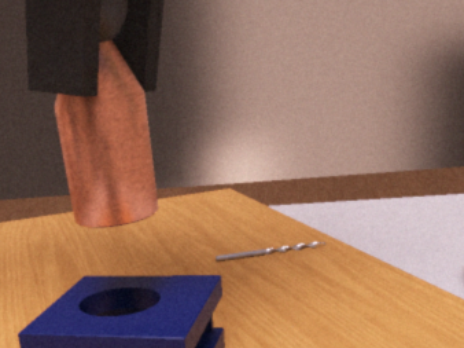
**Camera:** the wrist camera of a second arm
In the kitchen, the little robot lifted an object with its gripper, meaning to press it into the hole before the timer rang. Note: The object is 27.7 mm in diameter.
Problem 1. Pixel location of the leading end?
(116, 215)

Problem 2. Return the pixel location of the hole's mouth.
(119, 301)

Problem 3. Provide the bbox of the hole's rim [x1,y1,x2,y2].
[78, 287, 160, 316]

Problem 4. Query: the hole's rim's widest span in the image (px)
82 px

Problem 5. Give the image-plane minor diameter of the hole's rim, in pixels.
28 px

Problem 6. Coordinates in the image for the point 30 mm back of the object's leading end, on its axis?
(102, 119)

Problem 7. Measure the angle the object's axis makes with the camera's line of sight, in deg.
76°

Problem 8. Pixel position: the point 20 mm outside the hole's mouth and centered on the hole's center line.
(112, 243)

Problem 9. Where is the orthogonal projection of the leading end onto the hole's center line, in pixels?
(109, 219)

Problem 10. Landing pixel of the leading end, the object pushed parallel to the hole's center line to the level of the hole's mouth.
(125, 295)

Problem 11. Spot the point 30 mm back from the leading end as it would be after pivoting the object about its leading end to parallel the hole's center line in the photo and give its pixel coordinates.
(105, 118)

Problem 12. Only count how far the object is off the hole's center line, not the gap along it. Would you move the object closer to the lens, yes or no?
Yes

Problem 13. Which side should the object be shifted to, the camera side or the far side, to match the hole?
The camera side, 5.1 mm.

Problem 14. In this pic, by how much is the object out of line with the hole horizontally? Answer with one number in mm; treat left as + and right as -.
-2.4 mm

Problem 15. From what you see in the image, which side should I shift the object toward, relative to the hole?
The left

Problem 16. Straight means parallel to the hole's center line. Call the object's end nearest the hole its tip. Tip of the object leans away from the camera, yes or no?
Yes

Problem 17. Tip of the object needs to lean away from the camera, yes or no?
No

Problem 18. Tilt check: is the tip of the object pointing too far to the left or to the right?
right

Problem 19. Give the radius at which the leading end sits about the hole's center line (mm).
5.7 mm
